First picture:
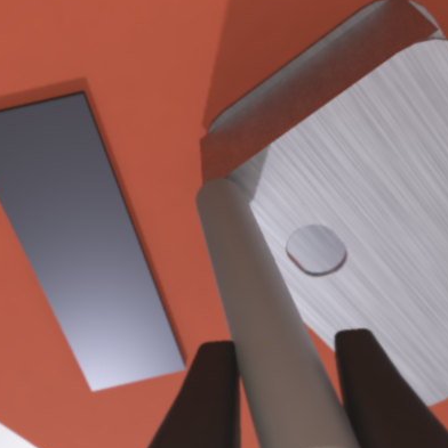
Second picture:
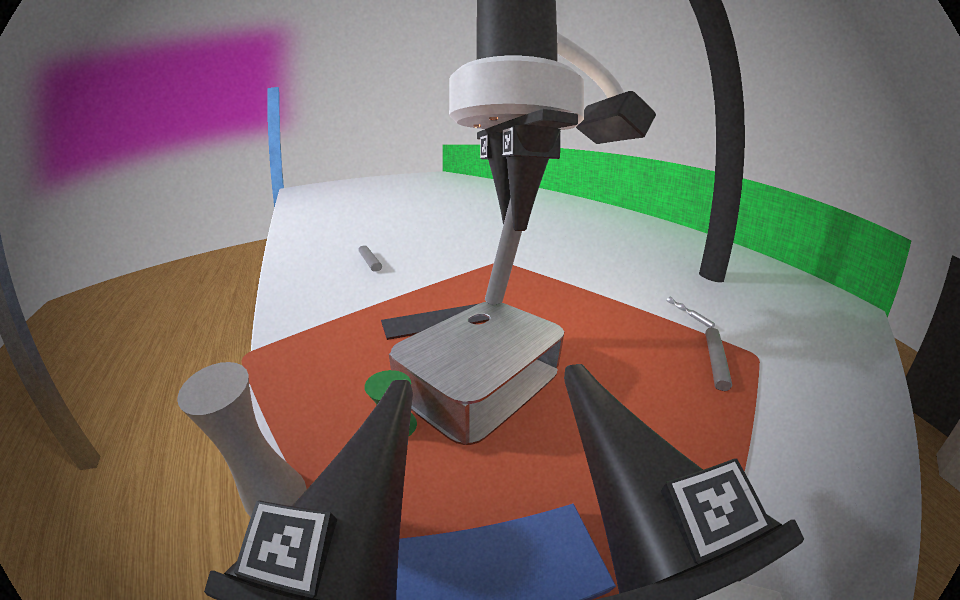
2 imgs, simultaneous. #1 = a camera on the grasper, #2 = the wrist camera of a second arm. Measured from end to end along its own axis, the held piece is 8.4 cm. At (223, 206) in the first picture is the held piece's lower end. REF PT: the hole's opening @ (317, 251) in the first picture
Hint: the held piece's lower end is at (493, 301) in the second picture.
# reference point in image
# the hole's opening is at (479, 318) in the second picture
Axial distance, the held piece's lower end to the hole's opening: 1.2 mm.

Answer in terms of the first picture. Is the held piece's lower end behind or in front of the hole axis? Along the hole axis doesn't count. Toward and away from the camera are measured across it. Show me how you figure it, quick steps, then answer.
The first picture: tip at (223, 206), hole at (317, 251)
The second picture: tip at (493, 301), hole at (479, 318)
Let g be the gap along the axis, d the offset away from the first picture's camera, and s the offset to the right in the first picture
s ≈ -18.6 mm
In the first picture it looks -15.3 mm out along the axis: 0.62 g + 0.78 d + 0.07 s = -15.3
In the second picture it looks 12.8 mm out along the axis: 0.88 g - 0.19 d - 0.45 s = 12.8
Solving: g = 1.0 mm, d = -18.7 mm
Final answer: in front

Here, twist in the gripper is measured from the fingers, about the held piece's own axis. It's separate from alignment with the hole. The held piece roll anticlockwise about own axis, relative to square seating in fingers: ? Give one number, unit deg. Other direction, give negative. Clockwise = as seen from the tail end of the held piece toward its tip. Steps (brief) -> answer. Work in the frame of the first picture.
Across its tip, its midline runs from (206, 215) to (239, 196)
Square in the fingers, that would run from (203, 209) to (242, 203)
So it's rolled about 23° anticlockwise
Final answer: 23

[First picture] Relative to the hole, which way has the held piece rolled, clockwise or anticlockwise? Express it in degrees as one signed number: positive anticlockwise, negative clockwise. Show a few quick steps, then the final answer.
Across its tip, its midline runs from (206, 215) to (239, 196)
Matched to the hole, that would run from (208, 218) to (237, 194)
So it's rolled about 10° clockwise
Final answer: -10

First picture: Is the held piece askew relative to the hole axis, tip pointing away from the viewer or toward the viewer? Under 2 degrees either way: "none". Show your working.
Tip at (223, 206)
50 mm back along its center line: (267, 329)
If it were straight, that would be at (242, 378)
The difference has a component of 38.2 px toward the viewer
At about 4.75 px/mm, that's 38.2 / 4.75 = 8.0 mm
Its tail end leans asin(8.0 / 50) = 9° that way, so its tip points away from the viewer
Final answer: away

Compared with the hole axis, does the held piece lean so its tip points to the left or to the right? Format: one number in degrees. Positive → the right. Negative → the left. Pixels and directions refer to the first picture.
-6

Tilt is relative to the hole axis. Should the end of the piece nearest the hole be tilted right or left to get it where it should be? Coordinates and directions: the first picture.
right

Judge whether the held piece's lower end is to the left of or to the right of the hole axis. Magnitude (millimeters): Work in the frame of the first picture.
18.6 mm left
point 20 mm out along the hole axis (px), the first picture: (334, 308)
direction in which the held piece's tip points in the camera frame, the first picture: [-0.20, -0.34, 0.92]
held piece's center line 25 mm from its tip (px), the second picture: (501, 270)
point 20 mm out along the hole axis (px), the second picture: (479, 291)
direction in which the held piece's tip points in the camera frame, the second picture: [-0.21, 0.86, 0.46]
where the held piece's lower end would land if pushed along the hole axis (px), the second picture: (493, 302)
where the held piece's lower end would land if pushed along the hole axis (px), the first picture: (222, 203)

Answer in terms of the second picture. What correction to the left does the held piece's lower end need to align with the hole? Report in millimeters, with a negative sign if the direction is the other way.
9.5
